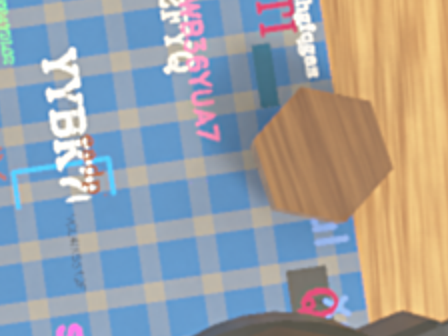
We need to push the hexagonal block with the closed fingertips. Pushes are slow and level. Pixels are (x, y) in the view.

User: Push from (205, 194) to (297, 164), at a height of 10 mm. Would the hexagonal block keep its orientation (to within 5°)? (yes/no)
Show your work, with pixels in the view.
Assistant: In the view, it goes mostly right.
The center of mass is at (319, 157).
The push's line passes through the center of mass.
Pushing right, through the center of mass, slides it with almost no turn.
Answer: yes
